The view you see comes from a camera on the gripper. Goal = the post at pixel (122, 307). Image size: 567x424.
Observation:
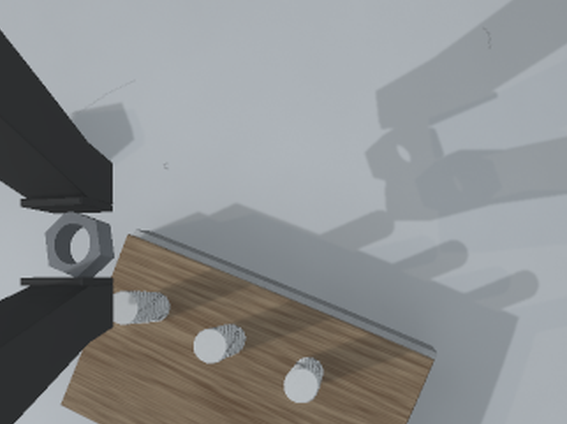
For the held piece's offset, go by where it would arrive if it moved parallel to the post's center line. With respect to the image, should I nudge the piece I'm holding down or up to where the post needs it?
down
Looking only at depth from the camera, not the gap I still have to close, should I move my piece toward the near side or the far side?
Toward the near side.
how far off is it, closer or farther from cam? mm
farther, 6.6 mm
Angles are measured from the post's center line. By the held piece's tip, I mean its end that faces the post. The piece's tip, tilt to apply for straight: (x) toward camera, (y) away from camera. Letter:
y
